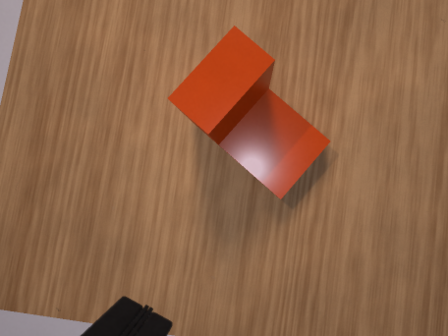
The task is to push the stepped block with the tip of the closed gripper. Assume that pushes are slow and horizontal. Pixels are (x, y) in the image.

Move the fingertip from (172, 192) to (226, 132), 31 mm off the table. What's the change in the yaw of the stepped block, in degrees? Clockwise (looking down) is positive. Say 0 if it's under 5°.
0
